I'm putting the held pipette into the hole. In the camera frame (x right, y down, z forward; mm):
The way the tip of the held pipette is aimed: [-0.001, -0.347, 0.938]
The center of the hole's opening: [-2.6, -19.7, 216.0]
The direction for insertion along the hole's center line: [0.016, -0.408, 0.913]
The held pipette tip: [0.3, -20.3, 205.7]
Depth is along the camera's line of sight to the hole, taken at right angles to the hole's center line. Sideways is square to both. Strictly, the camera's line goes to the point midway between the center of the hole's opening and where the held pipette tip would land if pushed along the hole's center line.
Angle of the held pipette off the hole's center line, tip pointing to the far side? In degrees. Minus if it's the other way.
4
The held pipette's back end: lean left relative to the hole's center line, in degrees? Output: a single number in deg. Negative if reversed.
-1
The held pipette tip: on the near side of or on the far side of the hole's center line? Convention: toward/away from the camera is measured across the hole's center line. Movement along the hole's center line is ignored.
near side
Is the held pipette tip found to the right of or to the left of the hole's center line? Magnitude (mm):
right, 2.7 mm
